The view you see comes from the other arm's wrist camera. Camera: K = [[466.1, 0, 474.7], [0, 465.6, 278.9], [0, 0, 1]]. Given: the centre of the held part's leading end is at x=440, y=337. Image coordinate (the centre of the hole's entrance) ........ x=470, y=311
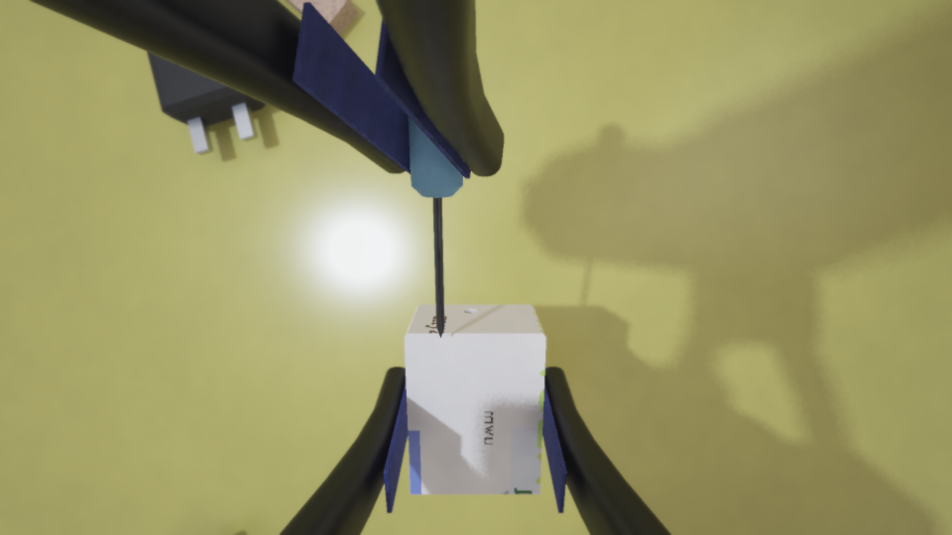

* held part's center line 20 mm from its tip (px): x=438, y=249
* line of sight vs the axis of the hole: 72.4°
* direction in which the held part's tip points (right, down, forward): [0.00, 0.95, 0.32]
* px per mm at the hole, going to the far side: 1.1
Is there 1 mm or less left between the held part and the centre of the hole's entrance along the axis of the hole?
yes
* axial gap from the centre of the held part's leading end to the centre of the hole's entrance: 1 mm
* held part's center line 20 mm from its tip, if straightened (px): x=439, y=247
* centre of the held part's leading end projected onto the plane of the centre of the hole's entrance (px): x=440, y=340
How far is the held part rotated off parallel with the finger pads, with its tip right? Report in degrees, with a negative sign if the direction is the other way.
0.0
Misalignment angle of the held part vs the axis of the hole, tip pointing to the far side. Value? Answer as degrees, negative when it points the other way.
4.6
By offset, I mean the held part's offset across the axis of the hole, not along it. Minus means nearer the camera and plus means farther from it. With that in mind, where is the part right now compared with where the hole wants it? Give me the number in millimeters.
-21 mm
